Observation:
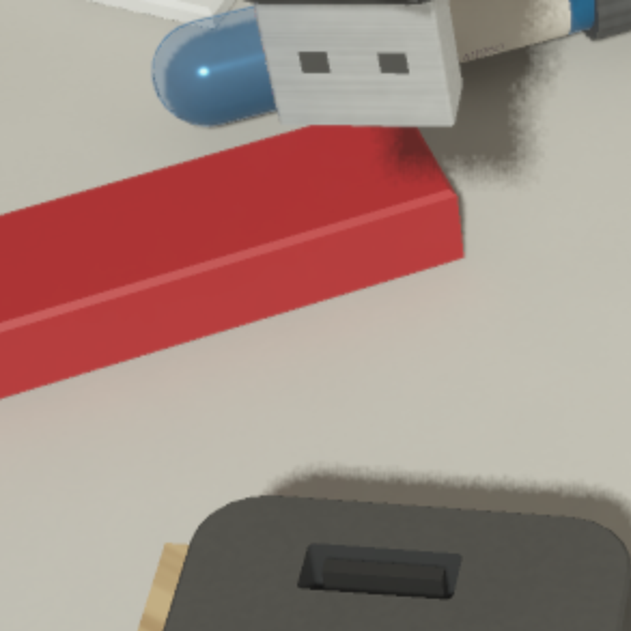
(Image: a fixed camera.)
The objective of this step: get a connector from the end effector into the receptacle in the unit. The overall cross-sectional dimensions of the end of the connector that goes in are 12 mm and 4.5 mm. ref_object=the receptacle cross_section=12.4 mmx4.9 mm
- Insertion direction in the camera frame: [0.01, 0.65, 0.76]
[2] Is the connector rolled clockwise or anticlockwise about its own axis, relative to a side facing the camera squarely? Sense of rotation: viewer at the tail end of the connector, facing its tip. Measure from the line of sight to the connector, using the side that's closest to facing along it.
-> Clockwise
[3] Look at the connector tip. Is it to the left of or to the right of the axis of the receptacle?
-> Right
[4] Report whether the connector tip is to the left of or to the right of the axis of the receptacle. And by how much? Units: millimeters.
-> Right, 4 mm
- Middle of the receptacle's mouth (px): (379, 571)
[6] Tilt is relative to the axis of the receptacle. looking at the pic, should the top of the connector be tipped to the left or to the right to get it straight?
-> right
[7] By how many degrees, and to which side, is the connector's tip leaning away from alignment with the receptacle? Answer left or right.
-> 2.4 degrees, right
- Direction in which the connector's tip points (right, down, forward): [0.05, 0.62, 0.78]
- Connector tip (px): (371, 105)
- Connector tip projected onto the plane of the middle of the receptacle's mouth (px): (433, 550)
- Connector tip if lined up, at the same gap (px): (309, 127)
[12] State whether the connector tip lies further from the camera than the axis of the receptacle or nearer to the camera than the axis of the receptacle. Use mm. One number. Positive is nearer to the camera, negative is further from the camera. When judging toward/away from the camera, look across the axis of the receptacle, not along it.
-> -1
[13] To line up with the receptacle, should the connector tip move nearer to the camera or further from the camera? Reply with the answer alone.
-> Nearer
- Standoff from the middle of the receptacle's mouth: 45 mm
